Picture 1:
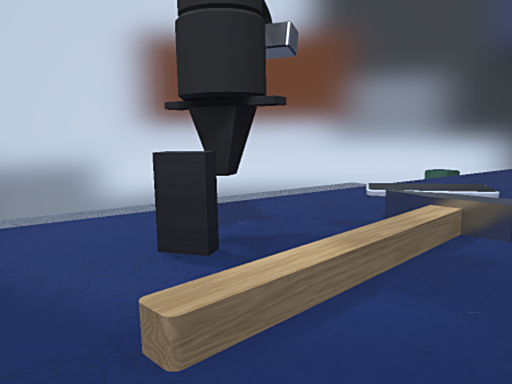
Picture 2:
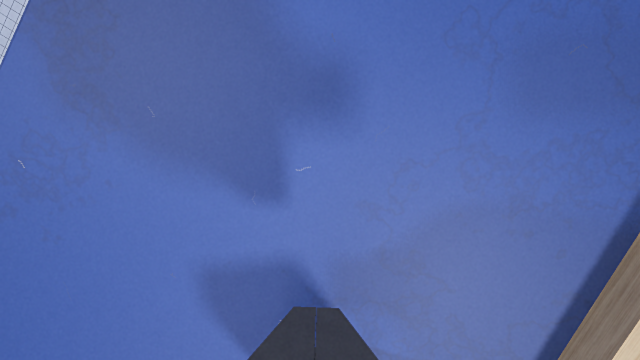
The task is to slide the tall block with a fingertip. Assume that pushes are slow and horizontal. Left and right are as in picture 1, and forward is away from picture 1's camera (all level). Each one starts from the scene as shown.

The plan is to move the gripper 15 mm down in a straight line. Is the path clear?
Yes

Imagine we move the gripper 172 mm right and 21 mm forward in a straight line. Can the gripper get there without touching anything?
Yes

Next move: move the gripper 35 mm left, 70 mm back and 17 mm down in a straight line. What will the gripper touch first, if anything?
The tall block
